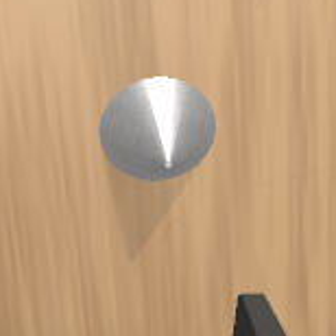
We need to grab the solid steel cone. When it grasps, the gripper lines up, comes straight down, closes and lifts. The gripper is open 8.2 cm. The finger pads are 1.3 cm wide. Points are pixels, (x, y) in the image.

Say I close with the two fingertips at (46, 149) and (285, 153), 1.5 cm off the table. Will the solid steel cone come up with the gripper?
No.
